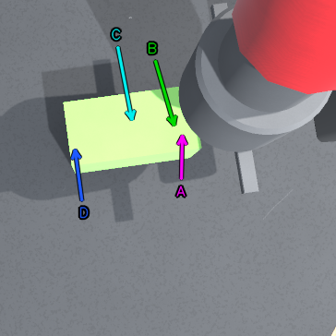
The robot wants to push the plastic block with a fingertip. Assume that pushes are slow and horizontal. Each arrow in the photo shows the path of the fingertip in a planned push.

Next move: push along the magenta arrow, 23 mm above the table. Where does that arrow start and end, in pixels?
From [181, 178] to [182, 136]

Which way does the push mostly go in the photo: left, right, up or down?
up

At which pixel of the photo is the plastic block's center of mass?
[130, 131]

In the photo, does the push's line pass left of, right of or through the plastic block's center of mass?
Right of it

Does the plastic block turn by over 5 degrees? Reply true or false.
true
